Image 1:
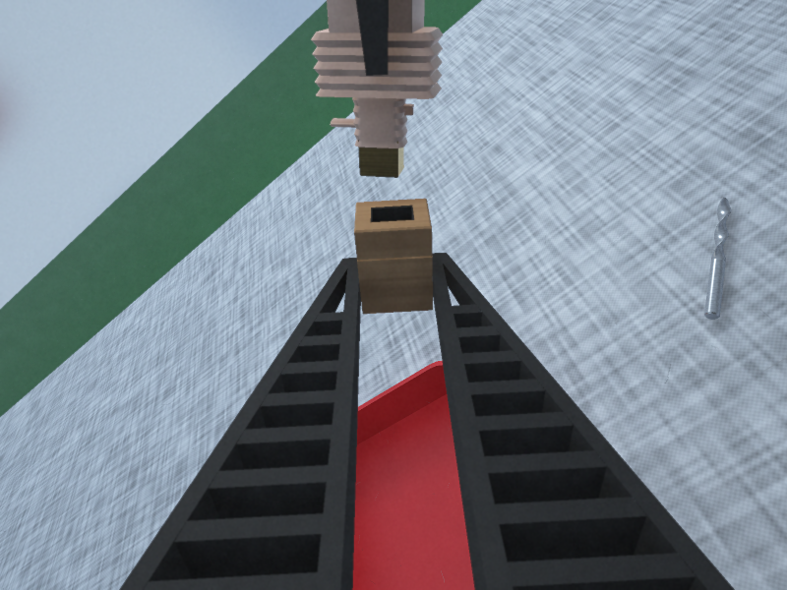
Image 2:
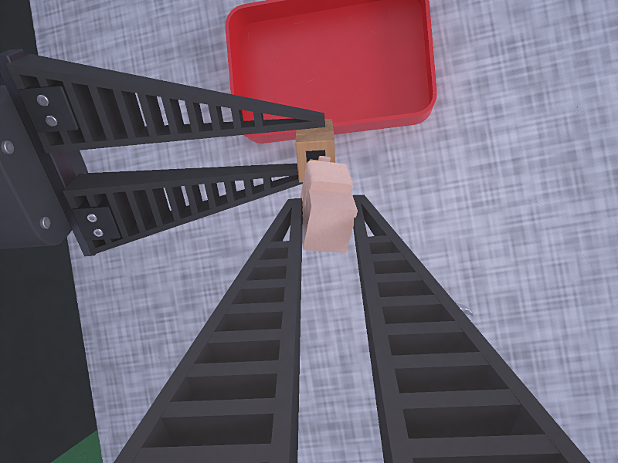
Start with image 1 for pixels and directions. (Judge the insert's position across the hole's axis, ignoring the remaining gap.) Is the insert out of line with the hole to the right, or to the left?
left
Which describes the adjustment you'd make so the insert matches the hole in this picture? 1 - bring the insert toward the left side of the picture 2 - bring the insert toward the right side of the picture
2
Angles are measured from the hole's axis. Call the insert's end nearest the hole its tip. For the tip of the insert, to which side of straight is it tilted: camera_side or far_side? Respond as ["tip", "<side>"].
["tip", "camera_side"]
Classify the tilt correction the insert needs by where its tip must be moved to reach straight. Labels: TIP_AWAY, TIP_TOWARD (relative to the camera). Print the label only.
TIP_AWAY
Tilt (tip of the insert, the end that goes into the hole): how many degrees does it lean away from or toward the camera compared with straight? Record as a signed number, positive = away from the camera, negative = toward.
-5°
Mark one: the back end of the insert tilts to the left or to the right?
right
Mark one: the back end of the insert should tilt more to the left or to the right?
left
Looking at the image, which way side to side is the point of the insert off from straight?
Left
